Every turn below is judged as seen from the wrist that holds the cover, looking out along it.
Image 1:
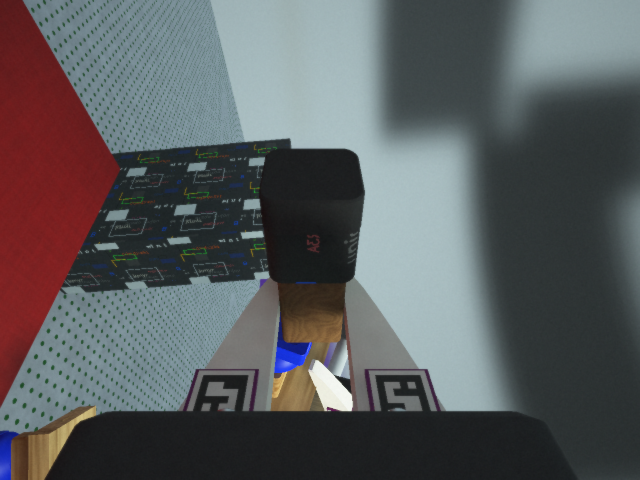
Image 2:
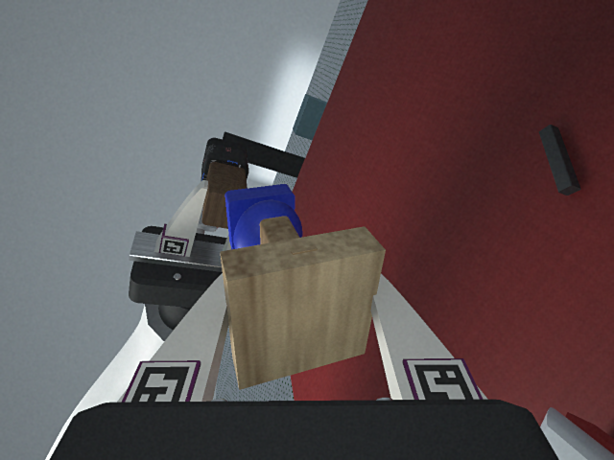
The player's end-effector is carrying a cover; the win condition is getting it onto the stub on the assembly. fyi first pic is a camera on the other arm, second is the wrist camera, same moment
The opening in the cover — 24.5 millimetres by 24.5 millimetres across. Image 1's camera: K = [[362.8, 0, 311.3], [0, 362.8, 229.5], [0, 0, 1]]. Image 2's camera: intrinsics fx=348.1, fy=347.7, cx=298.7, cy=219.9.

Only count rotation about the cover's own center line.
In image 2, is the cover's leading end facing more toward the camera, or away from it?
away
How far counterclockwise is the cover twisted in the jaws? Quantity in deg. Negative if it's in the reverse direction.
-2.3
